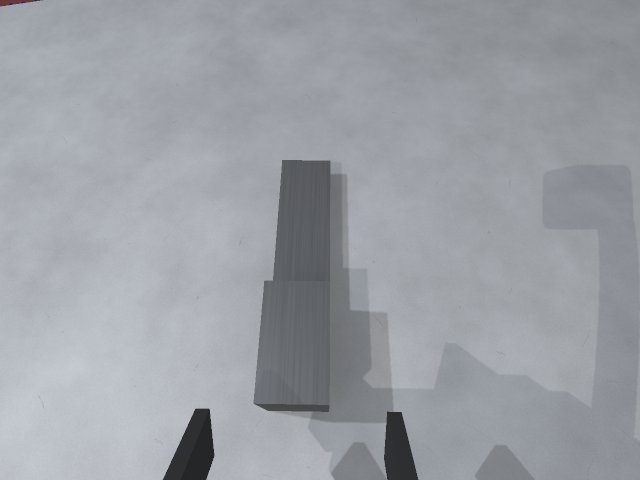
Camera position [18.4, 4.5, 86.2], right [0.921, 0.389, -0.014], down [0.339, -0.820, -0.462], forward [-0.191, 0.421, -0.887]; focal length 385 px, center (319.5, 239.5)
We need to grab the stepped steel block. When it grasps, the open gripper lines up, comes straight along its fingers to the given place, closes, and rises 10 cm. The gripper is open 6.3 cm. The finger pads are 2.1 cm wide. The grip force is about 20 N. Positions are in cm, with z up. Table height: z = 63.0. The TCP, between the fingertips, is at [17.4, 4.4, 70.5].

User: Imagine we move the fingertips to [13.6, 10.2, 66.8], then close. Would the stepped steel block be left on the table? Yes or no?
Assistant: No
